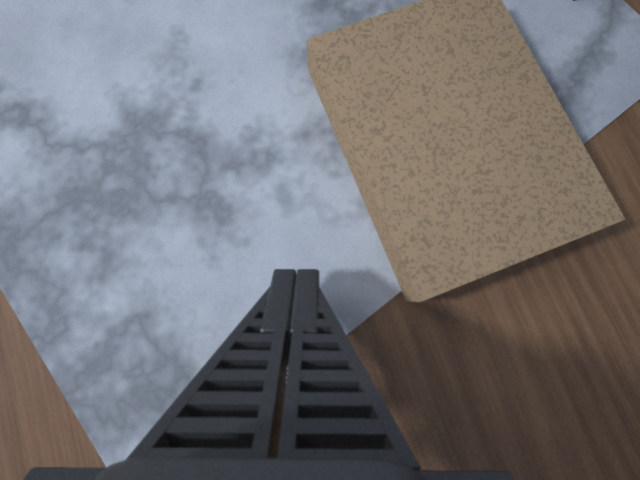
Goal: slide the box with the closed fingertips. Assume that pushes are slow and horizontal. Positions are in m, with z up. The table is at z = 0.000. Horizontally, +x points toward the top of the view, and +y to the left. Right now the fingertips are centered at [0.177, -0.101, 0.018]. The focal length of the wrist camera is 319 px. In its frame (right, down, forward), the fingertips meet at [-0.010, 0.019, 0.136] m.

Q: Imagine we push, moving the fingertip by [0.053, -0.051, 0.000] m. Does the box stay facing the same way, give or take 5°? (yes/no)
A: yes

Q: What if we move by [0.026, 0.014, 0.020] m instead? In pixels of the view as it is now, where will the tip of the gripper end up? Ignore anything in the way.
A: [255, 213]
